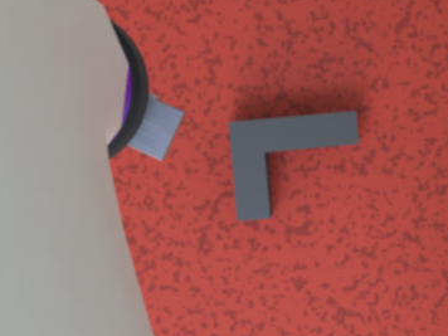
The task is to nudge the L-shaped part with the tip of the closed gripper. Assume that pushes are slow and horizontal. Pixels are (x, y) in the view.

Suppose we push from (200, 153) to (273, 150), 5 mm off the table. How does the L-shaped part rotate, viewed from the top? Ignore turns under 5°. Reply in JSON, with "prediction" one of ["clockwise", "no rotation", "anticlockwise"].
{"prediction": "no rotation"}
